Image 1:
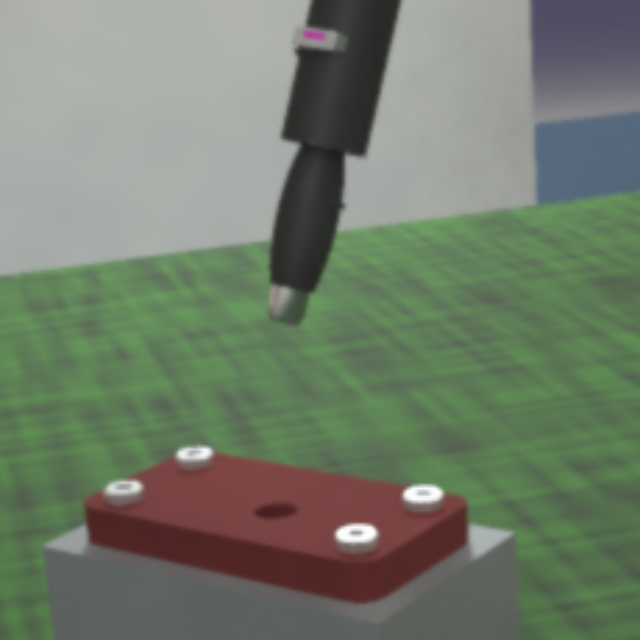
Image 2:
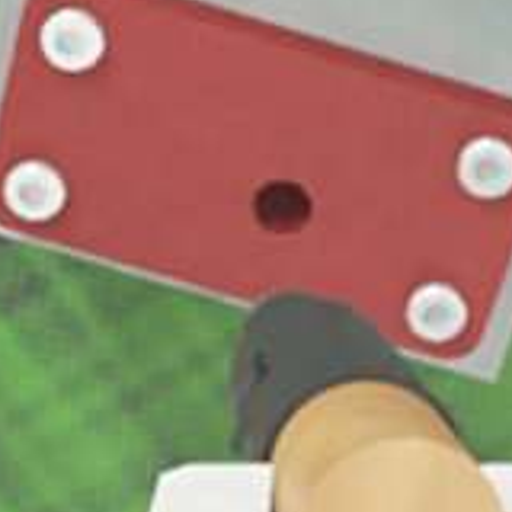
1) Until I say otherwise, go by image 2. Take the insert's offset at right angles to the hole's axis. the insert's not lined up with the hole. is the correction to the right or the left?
to the left

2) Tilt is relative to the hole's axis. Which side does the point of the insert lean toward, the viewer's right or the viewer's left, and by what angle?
The viewer's left, 8°

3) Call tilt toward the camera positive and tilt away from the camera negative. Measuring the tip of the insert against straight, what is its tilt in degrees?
-19°

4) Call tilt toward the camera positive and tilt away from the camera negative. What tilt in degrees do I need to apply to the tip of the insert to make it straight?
+19°

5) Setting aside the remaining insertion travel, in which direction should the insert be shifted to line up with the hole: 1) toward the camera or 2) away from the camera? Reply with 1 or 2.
2

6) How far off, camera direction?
2.4 mm too close to the camera.
